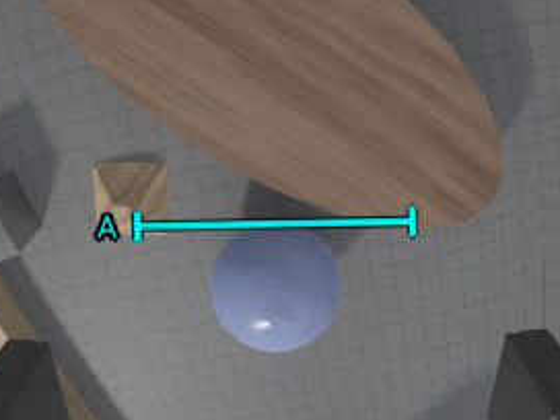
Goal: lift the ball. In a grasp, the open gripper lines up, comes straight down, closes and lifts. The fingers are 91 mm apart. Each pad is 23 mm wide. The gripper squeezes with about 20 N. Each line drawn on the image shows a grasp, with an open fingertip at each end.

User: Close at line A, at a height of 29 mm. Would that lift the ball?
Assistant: No
